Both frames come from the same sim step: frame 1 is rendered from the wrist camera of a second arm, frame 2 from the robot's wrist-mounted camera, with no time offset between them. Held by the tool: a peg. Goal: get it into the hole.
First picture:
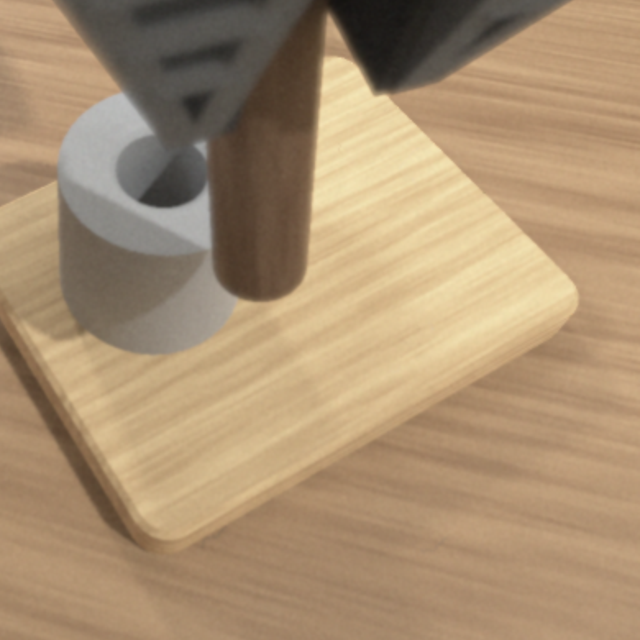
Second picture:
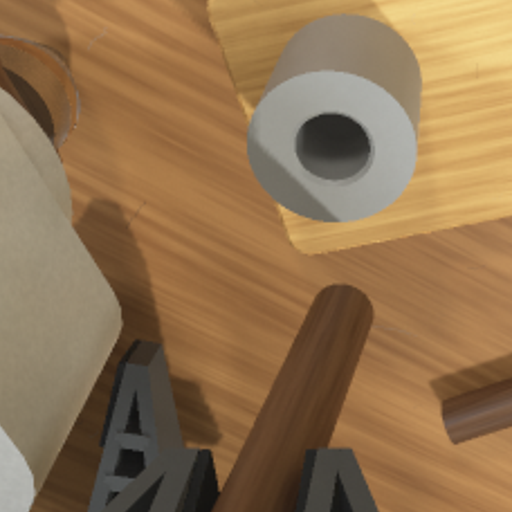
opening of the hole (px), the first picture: (162, 166)
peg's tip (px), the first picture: (259, 263)
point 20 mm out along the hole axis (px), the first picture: (176, 48)
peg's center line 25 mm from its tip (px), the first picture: (261, 88)
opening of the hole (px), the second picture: (331, 149)
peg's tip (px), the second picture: (343, 311)
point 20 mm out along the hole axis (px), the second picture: (312, 222)
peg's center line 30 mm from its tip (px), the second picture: (282, 455)
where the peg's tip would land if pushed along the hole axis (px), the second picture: (350, 270)
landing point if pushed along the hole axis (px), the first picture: (244, 312)
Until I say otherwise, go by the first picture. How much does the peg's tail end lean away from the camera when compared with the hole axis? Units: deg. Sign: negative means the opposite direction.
1
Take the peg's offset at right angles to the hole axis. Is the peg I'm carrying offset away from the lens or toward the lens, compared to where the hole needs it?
It's offset toward the lens.
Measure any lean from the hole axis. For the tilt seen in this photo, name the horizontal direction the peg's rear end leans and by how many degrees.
Left, 8°
